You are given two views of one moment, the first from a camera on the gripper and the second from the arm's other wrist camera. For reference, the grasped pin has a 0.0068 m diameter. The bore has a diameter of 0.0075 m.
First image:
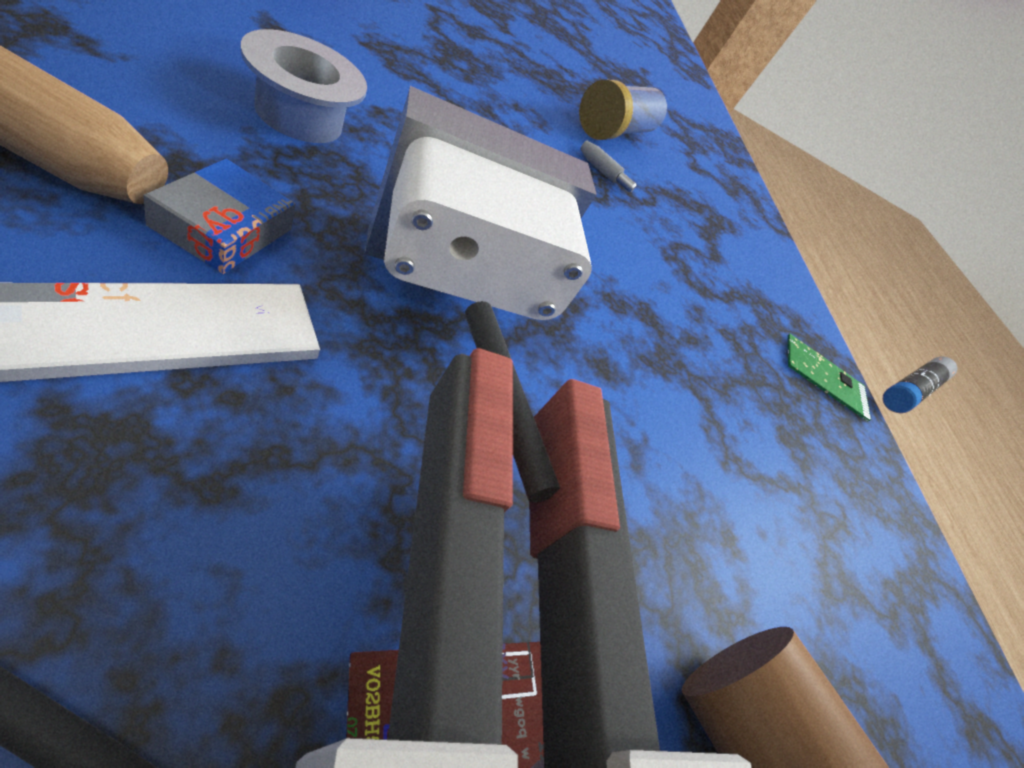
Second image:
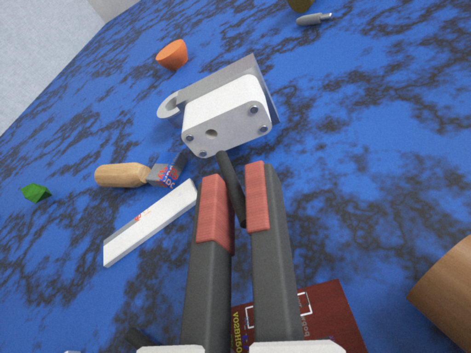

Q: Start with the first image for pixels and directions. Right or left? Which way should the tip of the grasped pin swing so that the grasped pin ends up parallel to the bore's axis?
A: right

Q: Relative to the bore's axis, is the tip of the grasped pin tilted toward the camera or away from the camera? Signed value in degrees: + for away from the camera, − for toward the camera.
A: -4.4

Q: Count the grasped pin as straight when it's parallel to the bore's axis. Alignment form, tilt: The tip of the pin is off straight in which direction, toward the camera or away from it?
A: The tip is off straight by 4.4° toward the camera.

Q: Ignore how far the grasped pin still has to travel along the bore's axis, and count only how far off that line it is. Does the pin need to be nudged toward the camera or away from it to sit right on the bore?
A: Toward it
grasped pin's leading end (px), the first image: [478, 310]
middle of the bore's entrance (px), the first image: [464, 248]
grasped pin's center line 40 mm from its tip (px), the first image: [530, 455]
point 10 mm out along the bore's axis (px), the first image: [464, 274]
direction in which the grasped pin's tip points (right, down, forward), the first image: [-0.30, -0.81, 0.51]
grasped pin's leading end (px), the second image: [221, 155]
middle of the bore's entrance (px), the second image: [211, 134]
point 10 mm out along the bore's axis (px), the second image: [211, 145]
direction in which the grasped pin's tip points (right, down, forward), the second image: [-0.27, -0.64, 0.72]
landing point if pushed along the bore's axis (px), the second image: [220, 134]
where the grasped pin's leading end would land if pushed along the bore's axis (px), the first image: [476, 262]

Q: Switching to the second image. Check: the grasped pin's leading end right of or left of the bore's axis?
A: right

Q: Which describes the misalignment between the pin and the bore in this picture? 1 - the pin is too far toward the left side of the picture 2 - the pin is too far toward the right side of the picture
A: 2
